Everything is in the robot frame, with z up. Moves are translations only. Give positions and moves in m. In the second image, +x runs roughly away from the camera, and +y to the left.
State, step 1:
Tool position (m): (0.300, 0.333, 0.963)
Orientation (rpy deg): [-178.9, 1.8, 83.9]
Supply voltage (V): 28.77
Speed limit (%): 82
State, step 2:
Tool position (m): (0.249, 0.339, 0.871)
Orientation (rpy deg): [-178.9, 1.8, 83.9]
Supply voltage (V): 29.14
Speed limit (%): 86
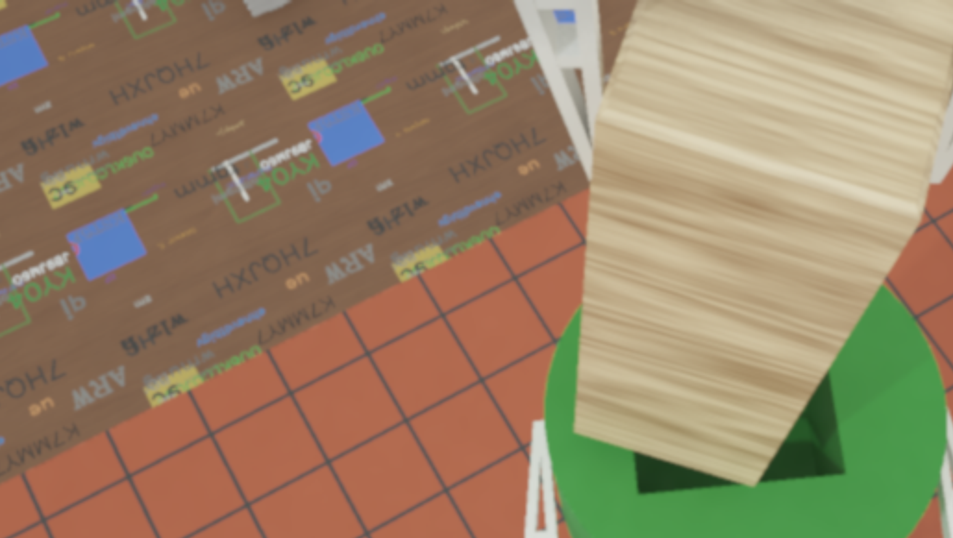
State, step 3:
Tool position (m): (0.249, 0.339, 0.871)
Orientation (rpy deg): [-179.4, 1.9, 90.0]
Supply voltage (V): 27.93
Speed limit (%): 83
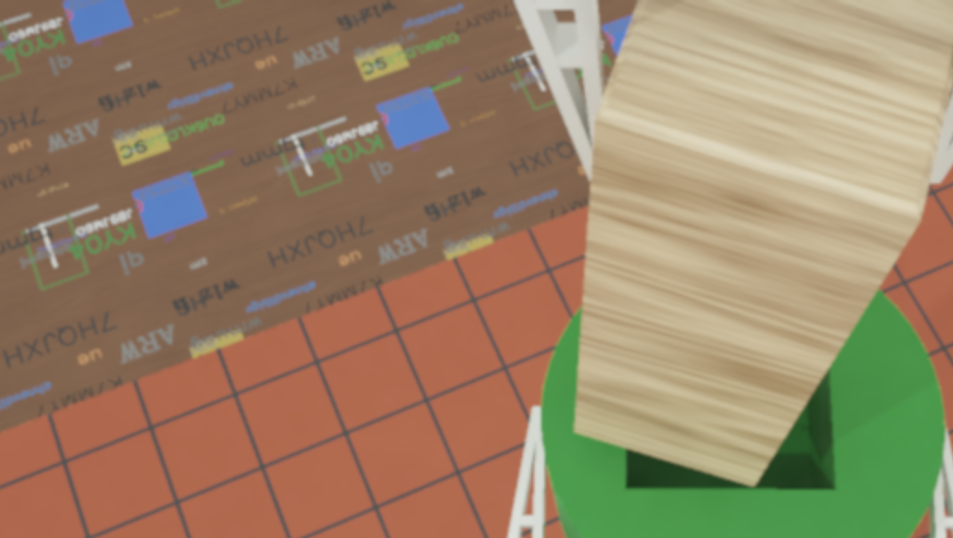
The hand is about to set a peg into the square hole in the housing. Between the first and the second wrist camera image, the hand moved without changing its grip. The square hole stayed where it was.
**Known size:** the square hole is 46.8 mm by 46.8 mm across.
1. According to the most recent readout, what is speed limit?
83%
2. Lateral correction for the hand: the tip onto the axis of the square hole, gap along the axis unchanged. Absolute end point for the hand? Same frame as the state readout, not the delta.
(0.247, 0.330, 0.871)
